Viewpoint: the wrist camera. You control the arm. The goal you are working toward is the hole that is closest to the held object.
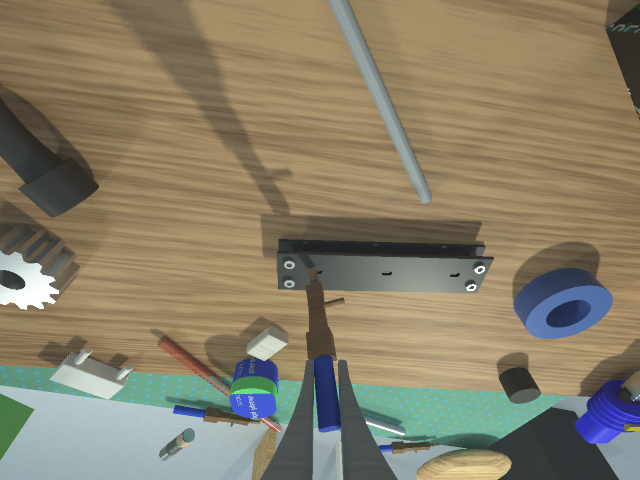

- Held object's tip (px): (312, 271)
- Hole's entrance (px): (317, 271)
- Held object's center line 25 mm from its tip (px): (317, 318)
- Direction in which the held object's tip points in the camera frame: [-0.10, -0.67, 0.74]
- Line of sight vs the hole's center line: 42 degrees
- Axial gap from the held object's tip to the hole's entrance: 1.5 mm
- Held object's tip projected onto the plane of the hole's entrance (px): (312, 269)
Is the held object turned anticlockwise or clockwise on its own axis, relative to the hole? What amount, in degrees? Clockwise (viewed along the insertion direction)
Unclear from this view: somewhere between 4 degrees anticlockwise and 40 degrees anticlockwise. I'd look again from closer, or from another side.
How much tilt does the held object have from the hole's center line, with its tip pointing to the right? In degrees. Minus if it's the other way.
-4
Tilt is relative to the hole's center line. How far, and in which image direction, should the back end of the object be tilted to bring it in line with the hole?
4° to the left
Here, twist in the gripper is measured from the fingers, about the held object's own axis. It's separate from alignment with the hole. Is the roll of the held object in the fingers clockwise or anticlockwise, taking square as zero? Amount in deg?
Can't tell exactly from this view: probably between 4 degrees anticlockwise and 40 degrees anticlockwise. A closer look or another angle would help.
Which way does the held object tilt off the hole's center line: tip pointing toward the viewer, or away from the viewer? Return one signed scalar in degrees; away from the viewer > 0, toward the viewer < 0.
-6
